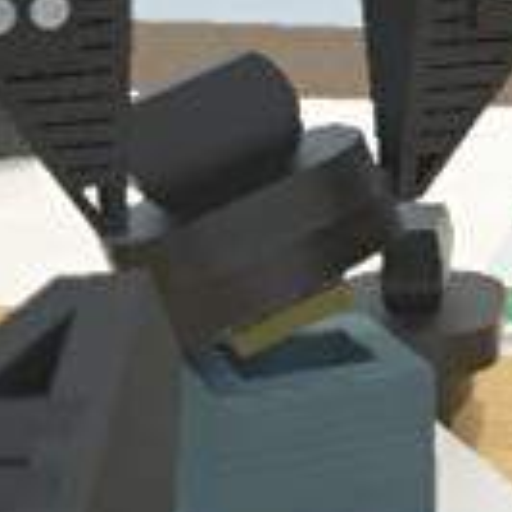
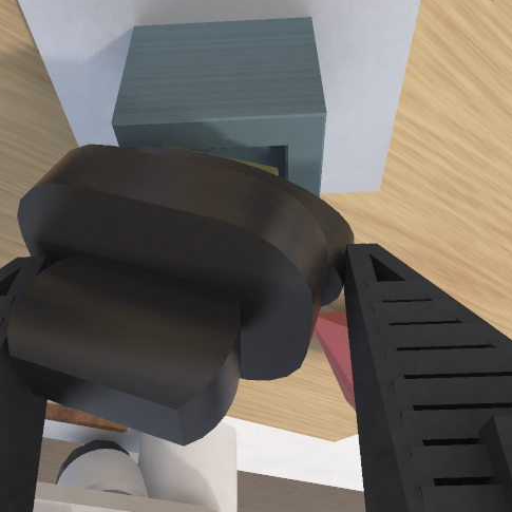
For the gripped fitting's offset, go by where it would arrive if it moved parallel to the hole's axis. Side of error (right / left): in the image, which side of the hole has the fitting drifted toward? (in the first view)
Left
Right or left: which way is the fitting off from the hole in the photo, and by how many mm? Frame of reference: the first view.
Left, 1 mm
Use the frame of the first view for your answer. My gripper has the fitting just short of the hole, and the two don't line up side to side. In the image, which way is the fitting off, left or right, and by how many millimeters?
Left, 1 mm
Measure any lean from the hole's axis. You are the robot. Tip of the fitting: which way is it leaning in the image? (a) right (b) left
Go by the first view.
a
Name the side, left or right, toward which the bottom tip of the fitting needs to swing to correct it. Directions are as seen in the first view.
left
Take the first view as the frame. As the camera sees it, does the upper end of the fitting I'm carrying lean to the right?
No
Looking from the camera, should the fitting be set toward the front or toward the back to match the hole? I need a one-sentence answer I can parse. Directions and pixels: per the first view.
It should be set toward the front.
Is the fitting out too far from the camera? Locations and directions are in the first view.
Yes
